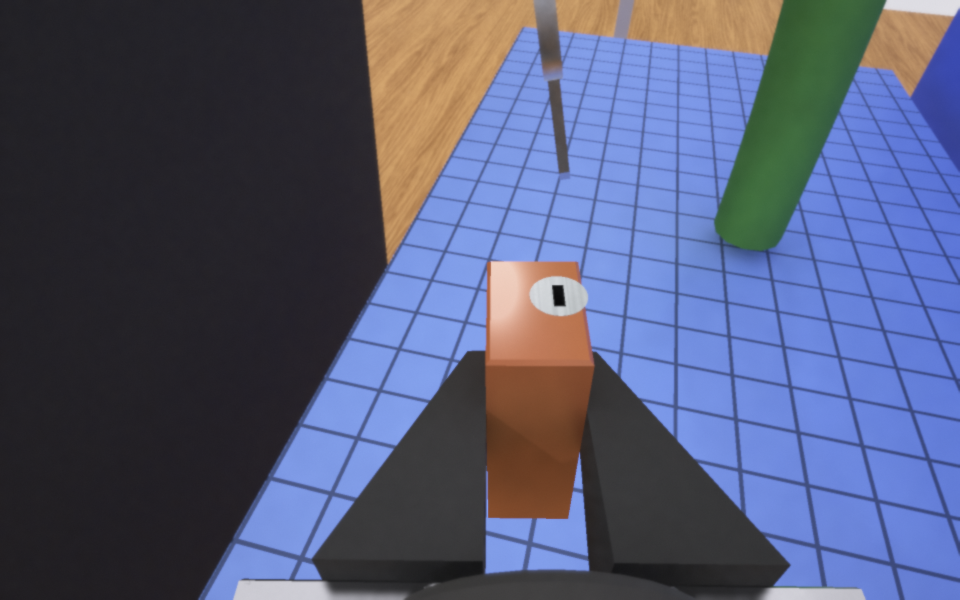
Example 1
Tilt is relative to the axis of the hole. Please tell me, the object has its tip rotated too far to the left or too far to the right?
Too far to the right.
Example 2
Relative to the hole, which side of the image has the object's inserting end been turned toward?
Right
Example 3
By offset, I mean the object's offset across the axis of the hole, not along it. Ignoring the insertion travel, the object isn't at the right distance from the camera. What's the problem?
It's too far from the camera.
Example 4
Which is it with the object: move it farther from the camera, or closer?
Move it closer to the camera, 12 mm.
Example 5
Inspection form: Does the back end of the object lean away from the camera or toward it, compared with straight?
The back end leans 2° toward the camera.
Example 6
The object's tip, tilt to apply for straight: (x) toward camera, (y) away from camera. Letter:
x
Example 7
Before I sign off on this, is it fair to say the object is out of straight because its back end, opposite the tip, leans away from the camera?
No
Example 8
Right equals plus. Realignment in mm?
1 mm
